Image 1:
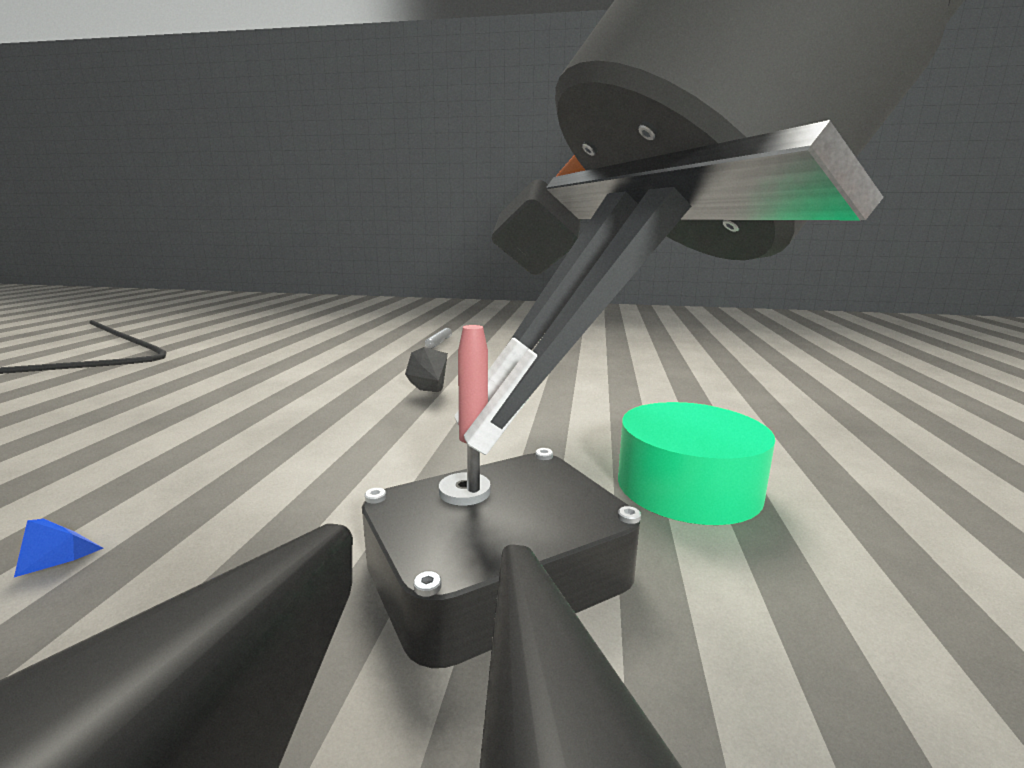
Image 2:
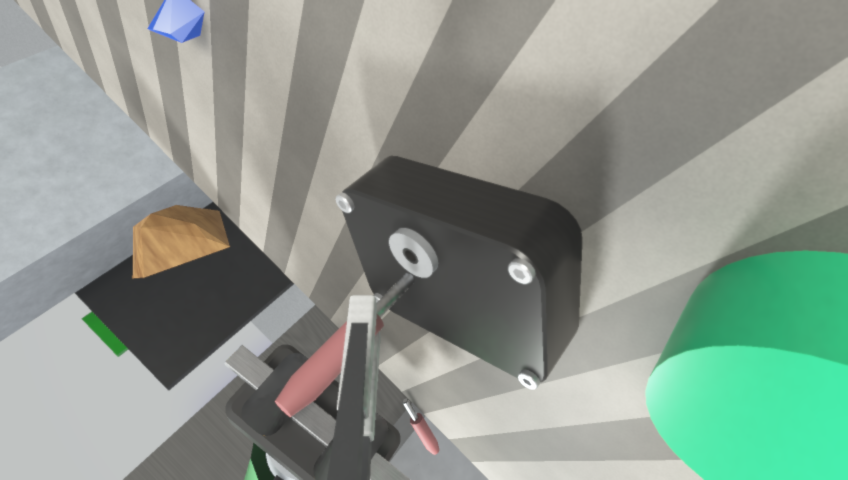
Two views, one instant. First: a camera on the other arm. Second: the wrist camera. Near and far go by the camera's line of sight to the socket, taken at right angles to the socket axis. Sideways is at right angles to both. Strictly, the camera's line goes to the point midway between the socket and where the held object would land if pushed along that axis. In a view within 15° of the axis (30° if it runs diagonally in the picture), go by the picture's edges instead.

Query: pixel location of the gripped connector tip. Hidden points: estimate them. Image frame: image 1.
(473, 490)
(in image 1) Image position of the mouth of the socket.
(464, 484)
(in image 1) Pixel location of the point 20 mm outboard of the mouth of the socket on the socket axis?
(463, 427)
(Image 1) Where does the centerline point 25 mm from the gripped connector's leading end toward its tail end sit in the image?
(473, 416)
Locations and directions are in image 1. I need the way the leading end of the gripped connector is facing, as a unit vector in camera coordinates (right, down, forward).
[-0.02, 0.95, 0.30]
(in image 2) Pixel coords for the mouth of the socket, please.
(410, 256)
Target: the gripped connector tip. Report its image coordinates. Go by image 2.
(410, 276)
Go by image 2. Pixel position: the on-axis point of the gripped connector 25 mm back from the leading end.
(355, 333)
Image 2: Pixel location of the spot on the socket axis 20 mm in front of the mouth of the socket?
(365, 299)
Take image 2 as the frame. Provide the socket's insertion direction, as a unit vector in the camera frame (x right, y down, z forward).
[0.62, -0.59, 0.52]
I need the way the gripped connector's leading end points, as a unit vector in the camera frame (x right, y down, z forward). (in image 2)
[0.61, -0.60, 0.52]
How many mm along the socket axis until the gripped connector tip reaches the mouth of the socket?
1.7 mm
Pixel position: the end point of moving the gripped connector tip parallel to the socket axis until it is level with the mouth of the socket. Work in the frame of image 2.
(414, 273)
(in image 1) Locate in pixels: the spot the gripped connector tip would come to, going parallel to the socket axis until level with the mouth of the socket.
(473, 495)
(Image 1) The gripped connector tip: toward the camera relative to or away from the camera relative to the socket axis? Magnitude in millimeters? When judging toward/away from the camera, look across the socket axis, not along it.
7.3 mm toward
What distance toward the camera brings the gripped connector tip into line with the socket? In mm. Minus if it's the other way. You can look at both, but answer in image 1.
-7.3
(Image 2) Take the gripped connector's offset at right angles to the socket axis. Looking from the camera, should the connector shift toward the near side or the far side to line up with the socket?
Near side
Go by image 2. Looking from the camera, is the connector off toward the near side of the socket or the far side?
Far side
